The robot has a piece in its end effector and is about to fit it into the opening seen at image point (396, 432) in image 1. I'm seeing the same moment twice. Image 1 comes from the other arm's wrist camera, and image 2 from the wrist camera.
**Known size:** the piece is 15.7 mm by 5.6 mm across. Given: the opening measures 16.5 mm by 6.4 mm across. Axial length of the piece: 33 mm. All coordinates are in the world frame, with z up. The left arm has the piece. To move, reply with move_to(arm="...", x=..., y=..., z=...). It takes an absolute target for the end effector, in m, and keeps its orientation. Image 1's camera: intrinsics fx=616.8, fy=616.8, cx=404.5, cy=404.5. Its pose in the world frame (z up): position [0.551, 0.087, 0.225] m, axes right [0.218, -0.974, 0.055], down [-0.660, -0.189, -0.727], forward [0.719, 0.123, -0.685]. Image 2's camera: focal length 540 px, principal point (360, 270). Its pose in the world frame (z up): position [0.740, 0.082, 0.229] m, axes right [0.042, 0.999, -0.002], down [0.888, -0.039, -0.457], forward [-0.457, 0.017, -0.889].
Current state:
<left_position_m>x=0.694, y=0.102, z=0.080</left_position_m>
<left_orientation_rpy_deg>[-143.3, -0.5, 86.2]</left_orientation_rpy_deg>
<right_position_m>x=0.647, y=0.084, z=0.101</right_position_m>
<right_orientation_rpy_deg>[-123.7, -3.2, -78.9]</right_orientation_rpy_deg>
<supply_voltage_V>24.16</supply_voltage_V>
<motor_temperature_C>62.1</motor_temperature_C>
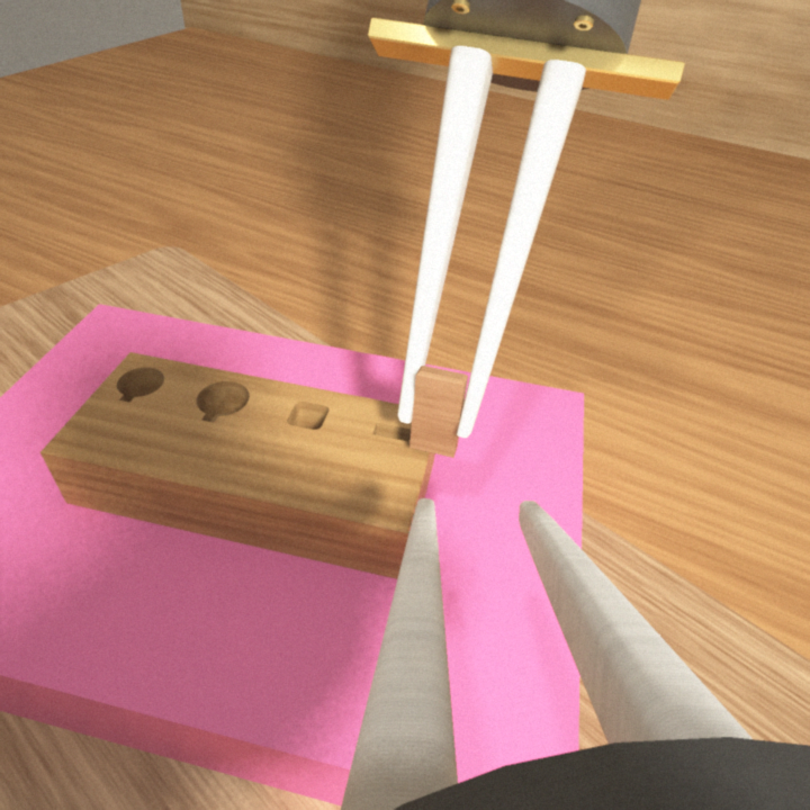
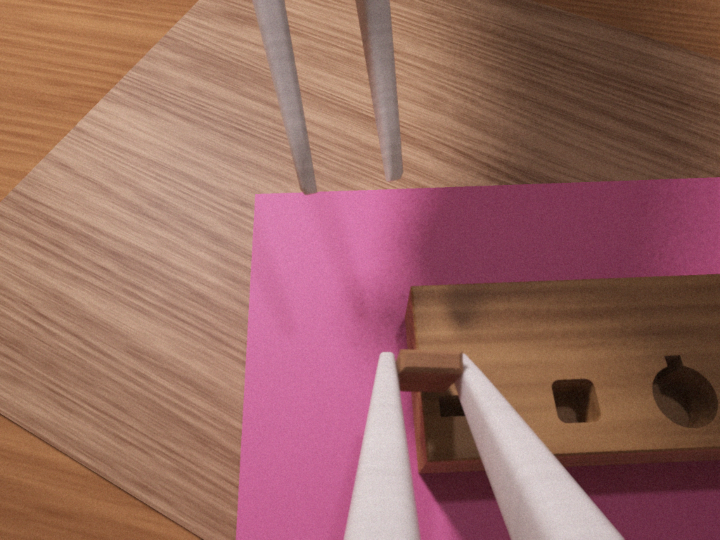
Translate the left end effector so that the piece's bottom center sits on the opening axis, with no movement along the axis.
move_to(arm="left", x=0.701, y=0.117, z=0.080)
